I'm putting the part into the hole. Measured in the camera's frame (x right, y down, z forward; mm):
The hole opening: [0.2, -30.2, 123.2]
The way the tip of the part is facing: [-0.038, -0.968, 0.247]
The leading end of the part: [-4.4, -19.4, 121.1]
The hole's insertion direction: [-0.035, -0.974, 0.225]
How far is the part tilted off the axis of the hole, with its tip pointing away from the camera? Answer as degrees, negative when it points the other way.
1
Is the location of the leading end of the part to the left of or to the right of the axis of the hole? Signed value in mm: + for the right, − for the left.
-5.0
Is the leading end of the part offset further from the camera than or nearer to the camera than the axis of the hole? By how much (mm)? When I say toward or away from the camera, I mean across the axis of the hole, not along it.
Further, 0.4 mm
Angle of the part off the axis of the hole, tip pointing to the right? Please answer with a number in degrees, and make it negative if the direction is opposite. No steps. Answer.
0
